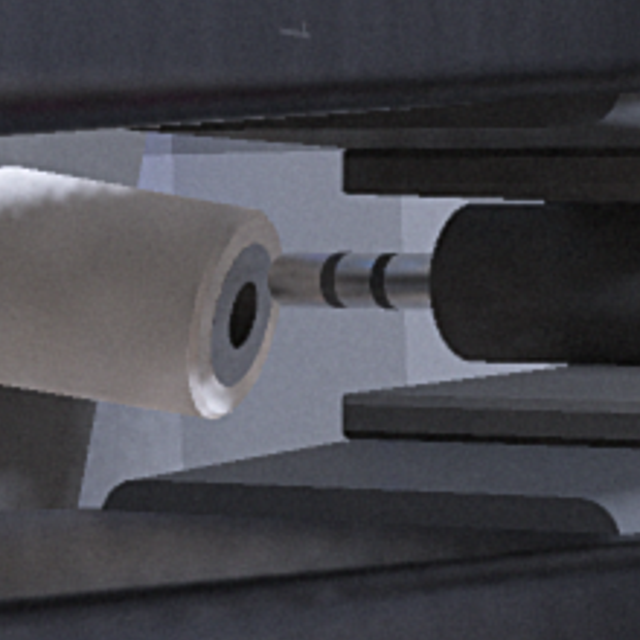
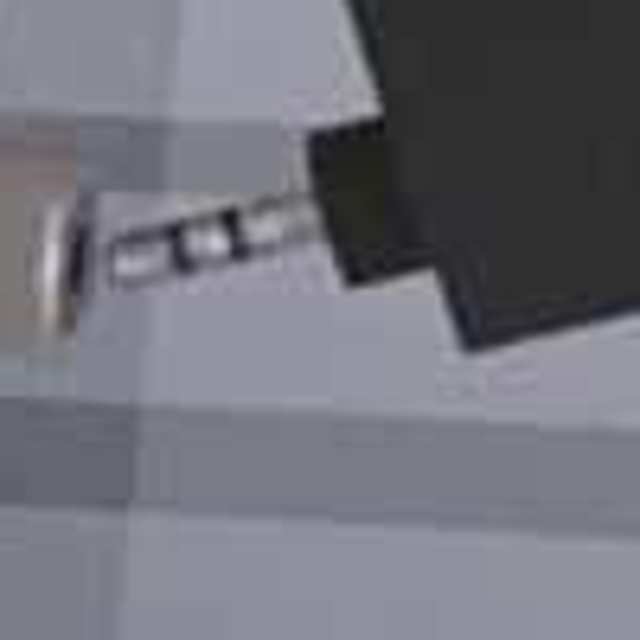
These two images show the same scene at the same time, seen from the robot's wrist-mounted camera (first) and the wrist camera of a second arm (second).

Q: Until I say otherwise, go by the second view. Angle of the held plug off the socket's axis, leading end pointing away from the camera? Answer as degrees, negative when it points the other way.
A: -1

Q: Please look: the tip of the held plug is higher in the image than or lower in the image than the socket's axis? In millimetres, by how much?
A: 0.1 mm lower

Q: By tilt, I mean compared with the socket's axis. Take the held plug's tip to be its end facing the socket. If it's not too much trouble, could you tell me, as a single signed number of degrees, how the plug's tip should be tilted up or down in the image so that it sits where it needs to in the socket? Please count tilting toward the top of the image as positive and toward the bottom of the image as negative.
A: +21°

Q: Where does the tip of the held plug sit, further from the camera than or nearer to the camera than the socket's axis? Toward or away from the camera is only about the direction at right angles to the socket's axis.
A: Further
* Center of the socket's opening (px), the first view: (242, 314)
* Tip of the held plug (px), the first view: (280, 279)
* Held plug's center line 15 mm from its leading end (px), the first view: (492, 282)
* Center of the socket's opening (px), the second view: (77, 260)
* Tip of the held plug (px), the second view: (110, 266)
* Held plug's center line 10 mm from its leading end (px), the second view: (266, 226)
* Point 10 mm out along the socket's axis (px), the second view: (237, 282)
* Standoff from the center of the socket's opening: 1.4 mm
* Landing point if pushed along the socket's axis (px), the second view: (87, 263)
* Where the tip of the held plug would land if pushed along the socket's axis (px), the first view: (257, 275)

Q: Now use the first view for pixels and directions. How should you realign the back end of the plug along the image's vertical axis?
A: Tilt it down

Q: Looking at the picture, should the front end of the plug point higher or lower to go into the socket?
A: higher
